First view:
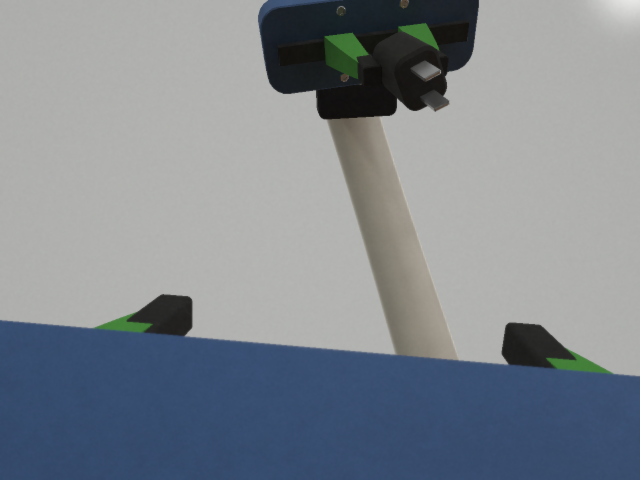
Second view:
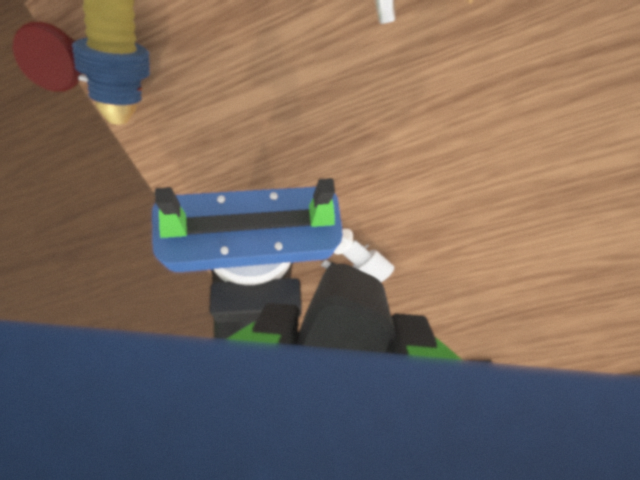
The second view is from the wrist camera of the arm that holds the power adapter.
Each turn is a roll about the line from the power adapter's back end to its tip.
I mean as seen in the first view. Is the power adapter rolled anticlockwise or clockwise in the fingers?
anticlockwise
